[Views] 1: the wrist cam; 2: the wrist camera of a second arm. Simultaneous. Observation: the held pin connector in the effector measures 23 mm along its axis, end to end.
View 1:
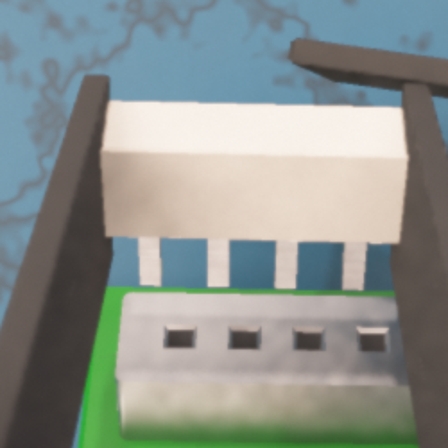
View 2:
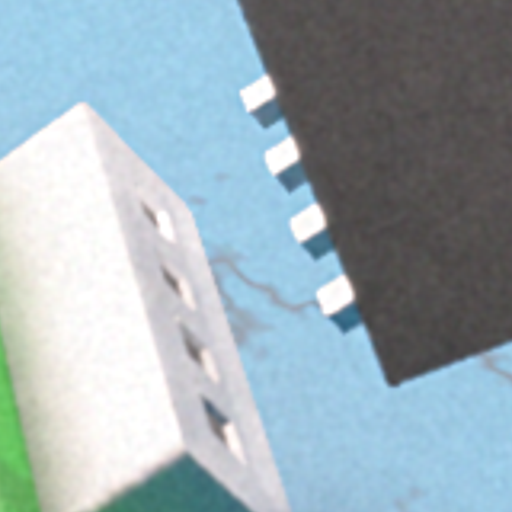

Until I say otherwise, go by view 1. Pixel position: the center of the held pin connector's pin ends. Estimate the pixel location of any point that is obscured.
[251, 280]
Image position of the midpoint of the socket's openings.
[276, 338]
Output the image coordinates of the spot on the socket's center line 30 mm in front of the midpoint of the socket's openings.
[284, 152]
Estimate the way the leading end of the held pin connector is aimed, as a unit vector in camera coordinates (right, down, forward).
[-0.02, 0.77, 0.63]
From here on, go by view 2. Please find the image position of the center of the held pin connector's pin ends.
[289, 207]
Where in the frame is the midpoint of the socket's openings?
[186, 314]
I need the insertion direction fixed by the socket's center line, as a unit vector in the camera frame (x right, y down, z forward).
[-0.78, 0.54, 0.33]
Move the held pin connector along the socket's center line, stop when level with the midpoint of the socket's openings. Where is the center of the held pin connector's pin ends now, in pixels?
[175, 283]
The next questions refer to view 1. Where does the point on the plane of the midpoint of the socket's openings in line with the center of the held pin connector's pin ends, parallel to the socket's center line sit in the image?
[250, 339]
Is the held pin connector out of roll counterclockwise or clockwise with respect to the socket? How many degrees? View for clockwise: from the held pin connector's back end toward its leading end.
1° clockwise
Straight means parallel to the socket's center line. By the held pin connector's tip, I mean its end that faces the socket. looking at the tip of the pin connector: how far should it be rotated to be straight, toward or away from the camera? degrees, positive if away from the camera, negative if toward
+2°
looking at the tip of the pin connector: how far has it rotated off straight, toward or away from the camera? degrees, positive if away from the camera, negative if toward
-2°
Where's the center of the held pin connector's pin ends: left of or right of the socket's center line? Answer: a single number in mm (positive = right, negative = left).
-3
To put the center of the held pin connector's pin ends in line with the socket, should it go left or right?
right
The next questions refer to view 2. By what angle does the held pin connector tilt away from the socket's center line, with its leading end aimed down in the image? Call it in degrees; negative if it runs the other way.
-2
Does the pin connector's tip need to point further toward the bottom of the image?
Yes
